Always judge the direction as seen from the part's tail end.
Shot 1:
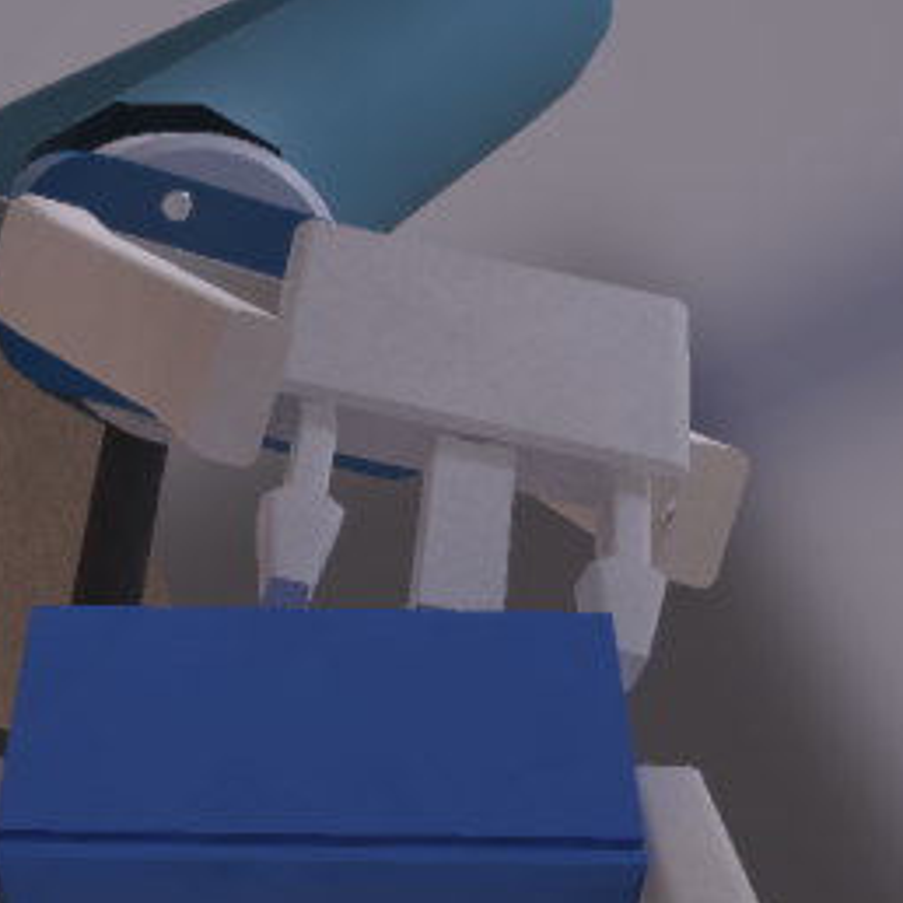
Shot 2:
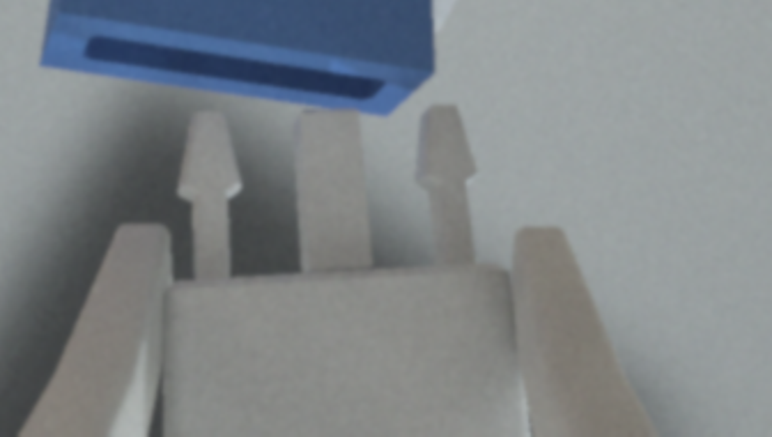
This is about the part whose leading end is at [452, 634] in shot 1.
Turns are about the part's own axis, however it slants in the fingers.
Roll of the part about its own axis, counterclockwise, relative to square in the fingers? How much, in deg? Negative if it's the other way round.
-11

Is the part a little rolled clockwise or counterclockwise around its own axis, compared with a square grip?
Clockwise
